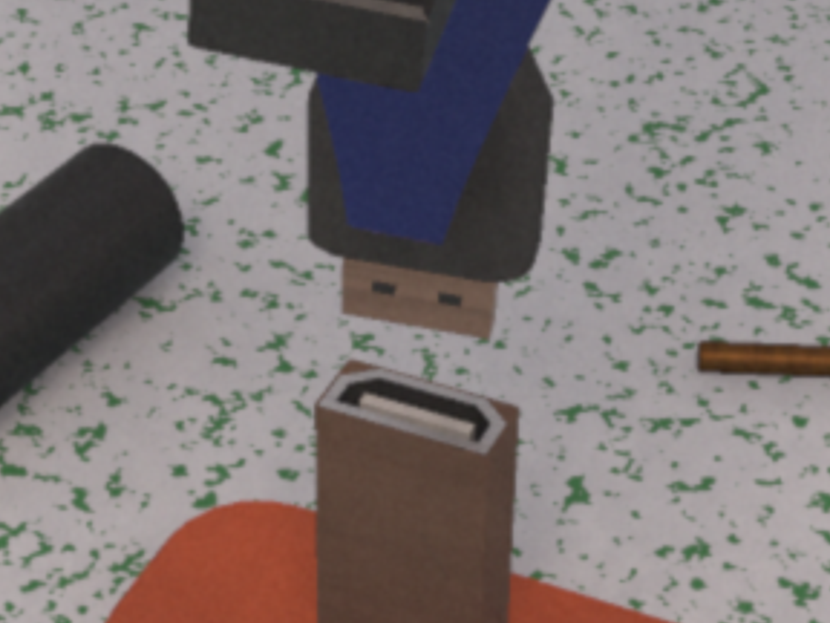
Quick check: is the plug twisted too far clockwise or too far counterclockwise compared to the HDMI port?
counterclockwise
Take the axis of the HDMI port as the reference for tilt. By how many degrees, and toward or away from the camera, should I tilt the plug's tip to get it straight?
5 degrees, toward the camera.
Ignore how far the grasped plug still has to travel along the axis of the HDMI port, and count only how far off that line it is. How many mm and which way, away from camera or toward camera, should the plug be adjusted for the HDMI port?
4.0 mm toward the camera.
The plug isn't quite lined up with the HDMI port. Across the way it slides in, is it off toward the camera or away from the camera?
away
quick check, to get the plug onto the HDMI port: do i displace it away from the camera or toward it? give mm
toward the camera, 4.0 mm
